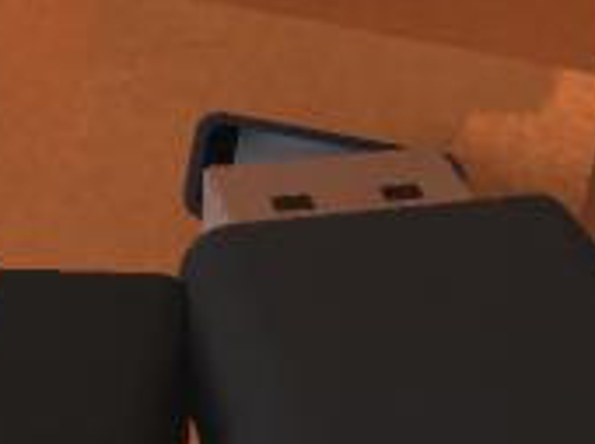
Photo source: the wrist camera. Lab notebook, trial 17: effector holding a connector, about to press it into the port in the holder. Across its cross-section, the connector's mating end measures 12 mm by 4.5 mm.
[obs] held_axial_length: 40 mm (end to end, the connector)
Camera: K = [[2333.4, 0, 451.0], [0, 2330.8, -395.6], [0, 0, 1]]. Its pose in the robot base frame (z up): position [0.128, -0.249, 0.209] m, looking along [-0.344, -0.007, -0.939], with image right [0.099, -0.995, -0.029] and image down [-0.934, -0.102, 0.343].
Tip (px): [321, 198]
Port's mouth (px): [324, 187]
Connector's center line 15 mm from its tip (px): [395, 327]
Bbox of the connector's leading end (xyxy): [201, 144, 438, 253]
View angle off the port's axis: 34°
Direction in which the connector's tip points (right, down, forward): [-0.27, -0.13, 0.95]
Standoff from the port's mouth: 3.7 mm
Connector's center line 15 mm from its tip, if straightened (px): [293, 397]
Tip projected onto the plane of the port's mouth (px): [327, 156]
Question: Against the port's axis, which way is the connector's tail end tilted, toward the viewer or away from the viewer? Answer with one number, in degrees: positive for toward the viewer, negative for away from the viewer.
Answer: 14
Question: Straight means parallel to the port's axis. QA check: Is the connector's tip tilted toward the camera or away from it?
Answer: The tip is tilted 14° away from the camera.
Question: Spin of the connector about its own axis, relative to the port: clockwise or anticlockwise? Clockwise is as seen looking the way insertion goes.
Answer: Anticlockwise
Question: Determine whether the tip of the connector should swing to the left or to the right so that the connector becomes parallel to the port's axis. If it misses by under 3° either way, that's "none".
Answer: Right
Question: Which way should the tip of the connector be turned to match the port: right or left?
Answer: Right
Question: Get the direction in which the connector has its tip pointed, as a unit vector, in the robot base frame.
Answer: [-0.23, 0.27, -0.93]
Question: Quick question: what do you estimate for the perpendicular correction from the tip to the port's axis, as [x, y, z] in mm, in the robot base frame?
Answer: [-1.9, 0.0, 0.0]
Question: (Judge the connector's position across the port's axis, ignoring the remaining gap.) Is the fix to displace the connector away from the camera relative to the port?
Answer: Yes
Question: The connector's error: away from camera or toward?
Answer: Toward the camera.
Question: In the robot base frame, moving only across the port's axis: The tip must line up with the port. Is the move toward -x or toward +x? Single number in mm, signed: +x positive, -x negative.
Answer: -1.9
